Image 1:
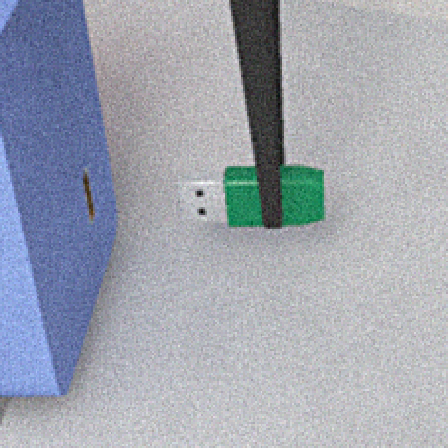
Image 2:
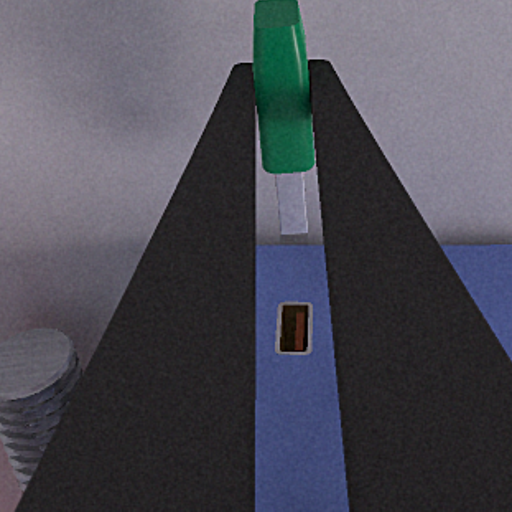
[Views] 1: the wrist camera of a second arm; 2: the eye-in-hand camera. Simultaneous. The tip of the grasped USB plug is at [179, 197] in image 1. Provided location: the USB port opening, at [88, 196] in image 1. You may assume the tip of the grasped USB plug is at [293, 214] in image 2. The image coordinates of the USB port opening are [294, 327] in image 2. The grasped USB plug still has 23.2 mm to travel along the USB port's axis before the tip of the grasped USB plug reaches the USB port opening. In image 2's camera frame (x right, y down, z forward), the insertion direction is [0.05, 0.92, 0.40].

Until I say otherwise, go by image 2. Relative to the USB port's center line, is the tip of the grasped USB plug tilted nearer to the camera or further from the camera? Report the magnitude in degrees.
nearer, 1 deg
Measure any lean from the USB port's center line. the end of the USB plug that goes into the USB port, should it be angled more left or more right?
left
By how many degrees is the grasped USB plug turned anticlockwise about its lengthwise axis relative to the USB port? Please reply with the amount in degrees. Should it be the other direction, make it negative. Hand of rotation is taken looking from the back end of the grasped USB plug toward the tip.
4
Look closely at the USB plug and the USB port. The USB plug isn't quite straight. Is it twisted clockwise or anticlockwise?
anticlockwise
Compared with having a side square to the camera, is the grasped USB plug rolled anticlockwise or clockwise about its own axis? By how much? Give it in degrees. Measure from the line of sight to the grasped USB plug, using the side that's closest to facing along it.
clockwise, 1 deg
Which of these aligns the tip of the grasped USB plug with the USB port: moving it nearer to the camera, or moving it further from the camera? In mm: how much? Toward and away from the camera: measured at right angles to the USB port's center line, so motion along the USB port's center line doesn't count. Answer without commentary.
nearer, 0.3 mm
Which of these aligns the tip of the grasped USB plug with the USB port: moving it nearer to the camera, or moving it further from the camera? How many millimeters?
nearer, 0.3 mm
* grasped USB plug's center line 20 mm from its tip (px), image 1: [258, 196]
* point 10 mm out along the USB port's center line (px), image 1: [127, 195]
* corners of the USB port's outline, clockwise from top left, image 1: [86, 169], [94, 212], [90, 222], [82, 179]
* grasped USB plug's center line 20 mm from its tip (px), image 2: [284, 107]
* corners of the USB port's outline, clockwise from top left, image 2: [282, 304], [308, 304], [307, 351], [279, 351]
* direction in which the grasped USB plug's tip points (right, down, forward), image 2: [0.09, 0.92, 0.38]
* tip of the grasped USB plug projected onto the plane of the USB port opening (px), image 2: [298, 326]
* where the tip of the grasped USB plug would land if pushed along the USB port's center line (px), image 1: [88, 199]
